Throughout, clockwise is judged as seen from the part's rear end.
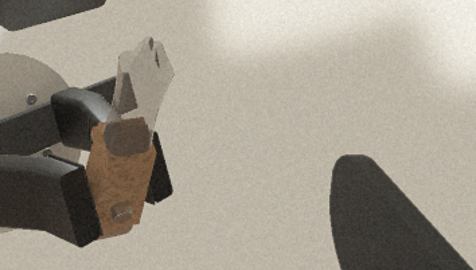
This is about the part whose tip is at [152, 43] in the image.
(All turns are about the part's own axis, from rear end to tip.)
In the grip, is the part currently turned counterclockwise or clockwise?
Counterclockwise

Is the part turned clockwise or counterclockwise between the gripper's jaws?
Counterclockwise
